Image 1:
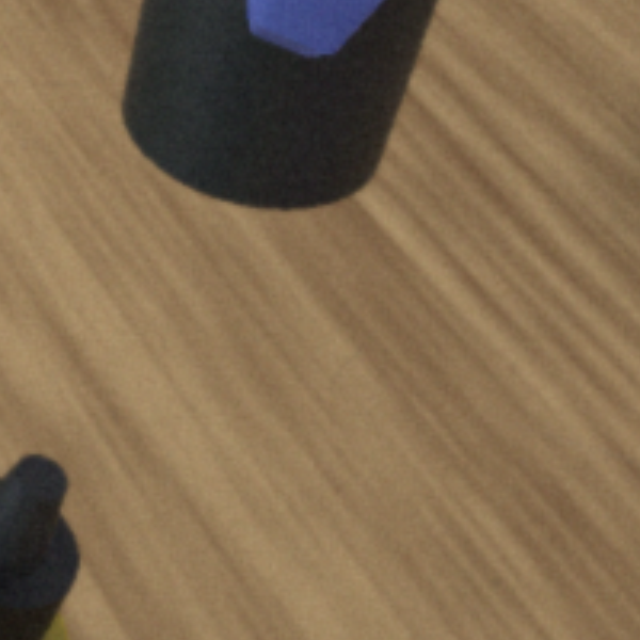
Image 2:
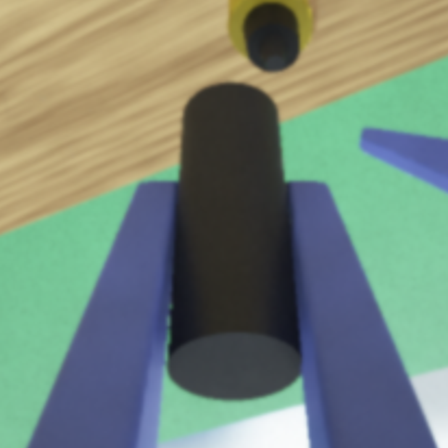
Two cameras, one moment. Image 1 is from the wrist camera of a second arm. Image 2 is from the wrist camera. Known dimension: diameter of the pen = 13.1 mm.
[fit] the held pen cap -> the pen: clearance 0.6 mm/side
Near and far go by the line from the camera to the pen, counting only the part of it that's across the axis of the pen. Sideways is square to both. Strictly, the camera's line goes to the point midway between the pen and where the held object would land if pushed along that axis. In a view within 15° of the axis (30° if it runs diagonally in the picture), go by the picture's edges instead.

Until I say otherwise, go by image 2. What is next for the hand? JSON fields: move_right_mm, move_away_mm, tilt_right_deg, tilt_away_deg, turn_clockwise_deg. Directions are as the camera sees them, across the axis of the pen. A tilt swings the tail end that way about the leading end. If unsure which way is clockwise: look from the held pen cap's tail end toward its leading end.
{"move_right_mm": 9.0, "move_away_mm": 3.7, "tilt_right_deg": 0, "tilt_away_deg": -14, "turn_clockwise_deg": 0}
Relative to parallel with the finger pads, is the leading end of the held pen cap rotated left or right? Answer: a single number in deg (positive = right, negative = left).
-1
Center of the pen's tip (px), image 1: (42, 476)
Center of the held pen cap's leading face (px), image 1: (250, 129)
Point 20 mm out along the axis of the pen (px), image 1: (163, 270)
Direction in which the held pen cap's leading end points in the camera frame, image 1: [-0.13, 0.68, 0.73]
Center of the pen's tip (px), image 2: (275, 64)
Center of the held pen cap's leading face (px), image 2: (230, 116)
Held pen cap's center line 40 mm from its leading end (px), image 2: (234, 349)
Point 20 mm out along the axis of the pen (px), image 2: (281, 115)
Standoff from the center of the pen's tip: 25.7 mm
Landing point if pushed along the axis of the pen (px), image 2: (230, 50)
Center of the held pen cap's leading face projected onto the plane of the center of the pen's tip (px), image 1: (91, 398)
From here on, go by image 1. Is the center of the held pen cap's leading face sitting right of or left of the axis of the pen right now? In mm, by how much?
Right, 0.2 mm
